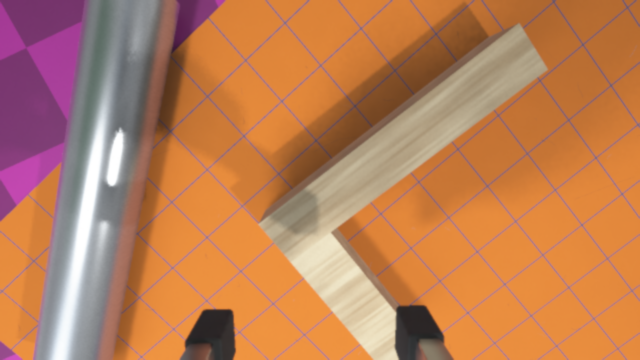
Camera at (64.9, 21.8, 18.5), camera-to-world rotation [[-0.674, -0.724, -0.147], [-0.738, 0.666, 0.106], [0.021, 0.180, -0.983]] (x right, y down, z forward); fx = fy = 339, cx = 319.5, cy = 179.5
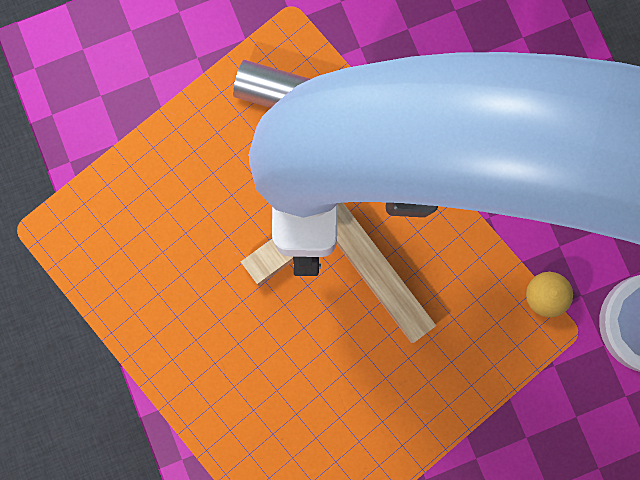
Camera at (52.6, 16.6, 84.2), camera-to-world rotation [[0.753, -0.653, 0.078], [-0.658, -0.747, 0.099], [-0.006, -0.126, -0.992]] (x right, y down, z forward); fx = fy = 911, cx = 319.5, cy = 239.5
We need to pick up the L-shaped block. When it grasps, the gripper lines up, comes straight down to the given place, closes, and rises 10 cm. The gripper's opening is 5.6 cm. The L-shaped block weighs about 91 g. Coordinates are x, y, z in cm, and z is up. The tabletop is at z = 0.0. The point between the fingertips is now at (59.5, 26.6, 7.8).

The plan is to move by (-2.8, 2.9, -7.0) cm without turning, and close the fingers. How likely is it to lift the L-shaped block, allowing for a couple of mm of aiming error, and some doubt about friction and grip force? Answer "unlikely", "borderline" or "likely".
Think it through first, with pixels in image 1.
Open fingertips: (262, 318) and (359, 316)
Their height above the table: 0.8 cm
Way in: a finger hits the L-shaped block at (367, 351).
Answer: unlikely

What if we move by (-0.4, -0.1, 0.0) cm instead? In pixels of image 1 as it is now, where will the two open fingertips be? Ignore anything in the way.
(246, 337) and (405, 334)

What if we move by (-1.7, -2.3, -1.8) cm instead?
(315, 296) and (454, 293)

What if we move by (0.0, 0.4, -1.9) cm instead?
(239, 307) and (376, 304)

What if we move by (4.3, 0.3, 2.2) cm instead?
(93, 284) and (303, 281)
